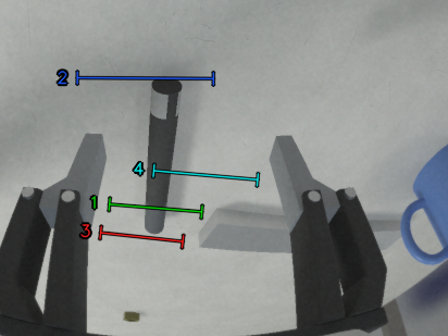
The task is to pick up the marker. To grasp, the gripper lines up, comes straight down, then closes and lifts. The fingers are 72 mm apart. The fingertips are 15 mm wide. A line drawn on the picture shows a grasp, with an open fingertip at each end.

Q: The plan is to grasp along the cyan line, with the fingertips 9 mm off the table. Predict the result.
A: A finger hits the marker on the way in.
